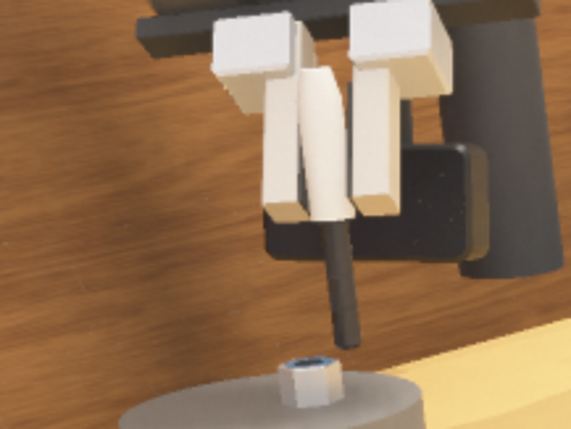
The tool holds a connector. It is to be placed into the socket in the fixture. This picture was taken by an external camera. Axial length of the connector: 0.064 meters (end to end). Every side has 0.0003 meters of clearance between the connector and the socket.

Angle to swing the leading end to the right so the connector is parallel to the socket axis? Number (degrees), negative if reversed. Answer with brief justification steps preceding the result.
Leading end at (349, 347)
50 mm back along its center line: (322, 131)
If it were straight, that would be at (322, 131)
The difference has a component of 0.0 px to the left
At about 4.39 px/mm, that's 0.0 / 4.39 = 0.0 mm
Its top leans asin(0.0 / 50) = 0° that way
Answer: 0

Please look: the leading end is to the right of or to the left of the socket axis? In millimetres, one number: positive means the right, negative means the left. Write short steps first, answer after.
Leading end at (349, 347), socket at (308, 362)
Gap along the axis ≈ 2.8 mm
Pushed straight in, it lands at (350, 359)
Its miss has a component of 42.1 px to the right
Scale that way ≈ 4.37 px/mm
Offset = 42.1 / 4.37 = 9.6 mm
Answer: 9.6

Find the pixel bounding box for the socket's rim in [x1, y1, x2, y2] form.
[293, 359, 323, 366]

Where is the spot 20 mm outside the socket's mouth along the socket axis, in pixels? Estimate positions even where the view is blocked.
(298, 276)
